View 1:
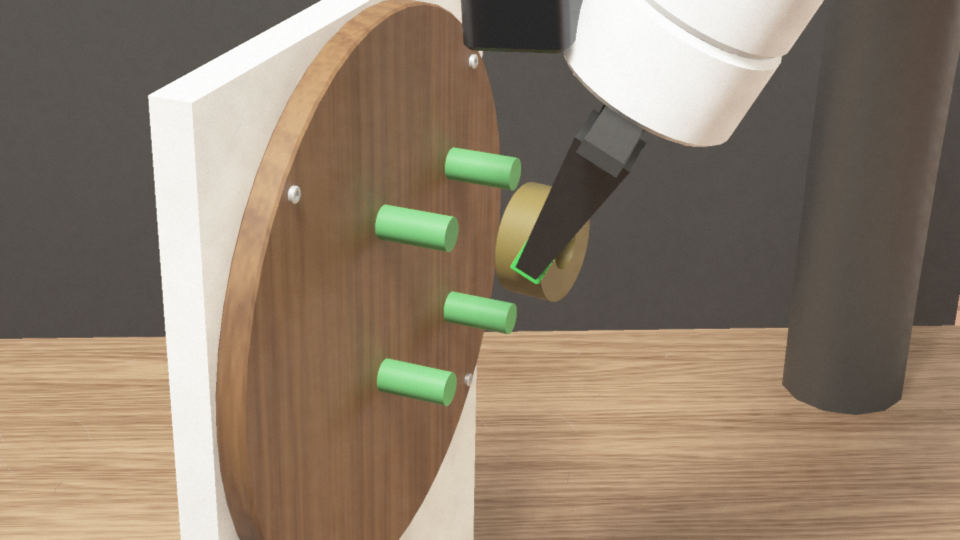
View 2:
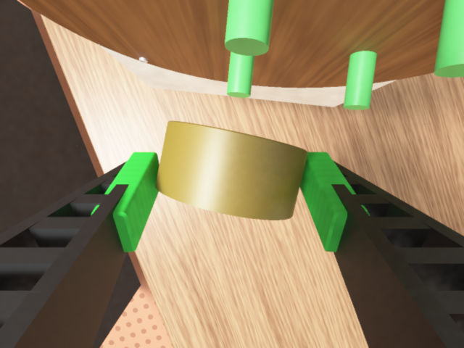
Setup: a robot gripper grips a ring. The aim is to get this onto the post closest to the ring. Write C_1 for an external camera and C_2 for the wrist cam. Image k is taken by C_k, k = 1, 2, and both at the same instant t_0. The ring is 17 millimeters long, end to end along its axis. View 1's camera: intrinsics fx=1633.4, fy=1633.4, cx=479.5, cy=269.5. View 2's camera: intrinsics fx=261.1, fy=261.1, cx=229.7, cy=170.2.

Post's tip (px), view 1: (451, 234)
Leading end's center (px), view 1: (520, 236)
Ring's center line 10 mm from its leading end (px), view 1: (546, 242)
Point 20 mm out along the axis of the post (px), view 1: (504, 244)
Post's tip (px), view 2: (246, 47)
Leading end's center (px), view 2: (237, 137)
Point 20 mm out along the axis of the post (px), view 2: (239, 118)
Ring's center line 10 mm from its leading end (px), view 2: (230, 172)
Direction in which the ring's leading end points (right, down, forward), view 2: [0.21, -0.97, -0.07]
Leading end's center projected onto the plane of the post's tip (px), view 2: (247, 41)
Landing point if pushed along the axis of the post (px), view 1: (451, 223)
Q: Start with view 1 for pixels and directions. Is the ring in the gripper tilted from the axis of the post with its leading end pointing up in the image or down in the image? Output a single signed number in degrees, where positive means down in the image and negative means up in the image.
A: -3
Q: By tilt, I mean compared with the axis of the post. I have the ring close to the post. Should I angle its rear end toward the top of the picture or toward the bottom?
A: Top
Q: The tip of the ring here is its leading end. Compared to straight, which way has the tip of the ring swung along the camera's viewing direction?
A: Away from the camera
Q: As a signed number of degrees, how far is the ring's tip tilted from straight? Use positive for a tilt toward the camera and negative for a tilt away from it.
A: -6°
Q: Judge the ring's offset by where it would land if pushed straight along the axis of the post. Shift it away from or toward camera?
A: Away
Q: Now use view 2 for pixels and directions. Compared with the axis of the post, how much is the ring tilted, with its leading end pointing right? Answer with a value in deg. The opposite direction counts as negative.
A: +6
